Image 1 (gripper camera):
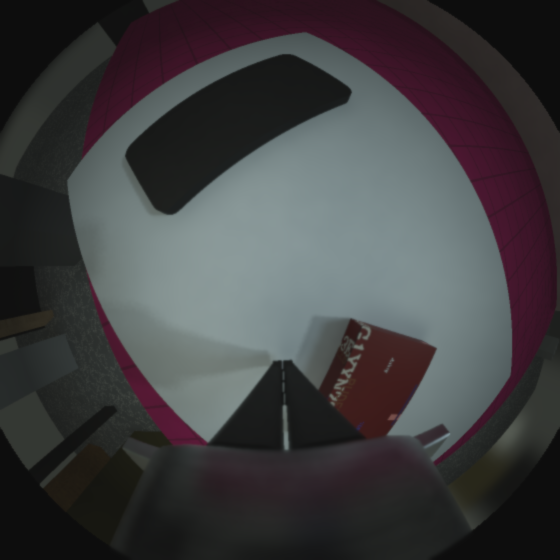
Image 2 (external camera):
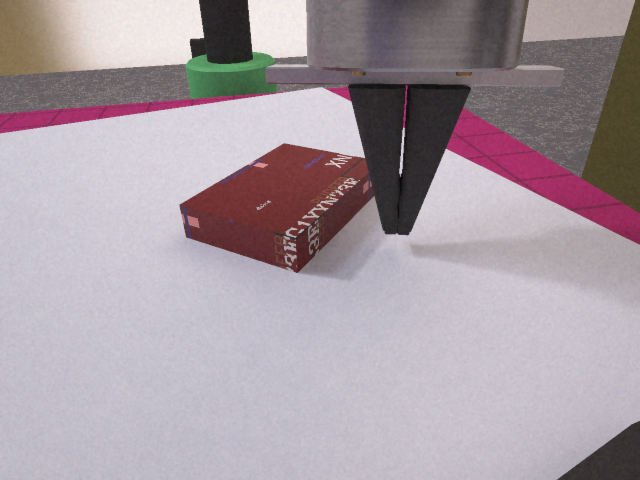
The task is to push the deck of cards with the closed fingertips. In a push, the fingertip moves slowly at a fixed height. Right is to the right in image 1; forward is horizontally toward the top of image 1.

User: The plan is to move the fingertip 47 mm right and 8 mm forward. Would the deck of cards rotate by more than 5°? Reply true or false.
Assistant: true
